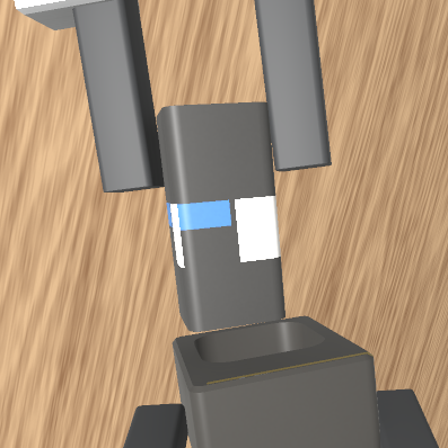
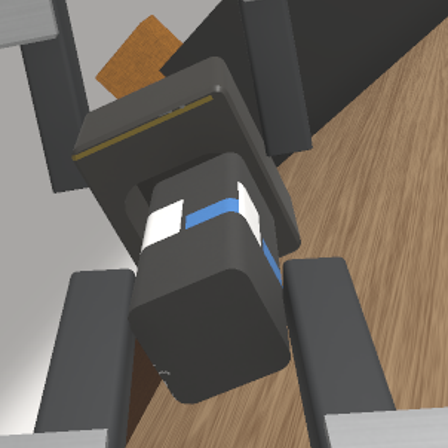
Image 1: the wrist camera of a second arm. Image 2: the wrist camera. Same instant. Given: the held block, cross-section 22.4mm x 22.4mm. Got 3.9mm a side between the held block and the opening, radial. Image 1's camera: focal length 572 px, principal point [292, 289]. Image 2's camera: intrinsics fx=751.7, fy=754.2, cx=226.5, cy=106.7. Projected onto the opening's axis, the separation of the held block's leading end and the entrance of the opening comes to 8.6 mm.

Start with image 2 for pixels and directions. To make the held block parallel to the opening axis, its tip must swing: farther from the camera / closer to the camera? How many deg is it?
closer, 2°
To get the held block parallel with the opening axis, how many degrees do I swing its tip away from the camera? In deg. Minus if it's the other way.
-2
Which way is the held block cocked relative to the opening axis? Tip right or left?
right
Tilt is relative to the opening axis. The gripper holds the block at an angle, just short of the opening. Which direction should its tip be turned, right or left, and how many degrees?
Left, 2 degrees
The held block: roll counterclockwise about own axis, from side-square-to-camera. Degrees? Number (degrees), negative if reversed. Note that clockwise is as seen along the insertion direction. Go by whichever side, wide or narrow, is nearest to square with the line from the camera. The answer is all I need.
28
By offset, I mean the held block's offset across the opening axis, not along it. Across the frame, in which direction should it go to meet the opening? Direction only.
left
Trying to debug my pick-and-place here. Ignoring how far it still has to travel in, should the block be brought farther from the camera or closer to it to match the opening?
Farther
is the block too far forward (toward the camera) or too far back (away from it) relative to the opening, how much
too far forward, 8 mm
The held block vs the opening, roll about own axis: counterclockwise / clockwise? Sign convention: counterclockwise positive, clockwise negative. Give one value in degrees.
1
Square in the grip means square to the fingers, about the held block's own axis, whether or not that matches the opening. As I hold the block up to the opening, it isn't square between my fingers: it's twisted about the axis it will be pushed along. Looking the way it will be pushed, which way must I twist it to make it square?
Clockwise
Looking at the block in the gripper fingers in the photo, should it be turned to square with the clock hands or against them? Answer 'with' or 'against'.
with
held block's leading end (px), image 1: [230, 315]
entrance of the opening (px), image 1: [256, 340]
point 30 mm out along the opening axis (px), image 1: [242, 222]
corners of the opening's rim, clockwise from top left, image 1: [190, 337], [296, 319], [332, 343], [205, 366]
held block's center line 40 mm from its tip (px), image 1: [213, 143]
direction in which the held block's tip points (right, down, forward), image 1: [0.08, 0.98, 0.20]
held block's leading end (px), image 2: [213, 207]
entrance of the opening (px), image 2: [198, 219]
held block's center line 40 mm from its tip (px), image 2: [210, 313]
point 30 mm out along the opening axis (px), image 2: [199, 293]
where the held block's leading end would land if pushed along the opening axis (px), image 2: [213, 189]
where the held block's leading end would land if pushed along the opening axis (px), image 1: [235, 349]
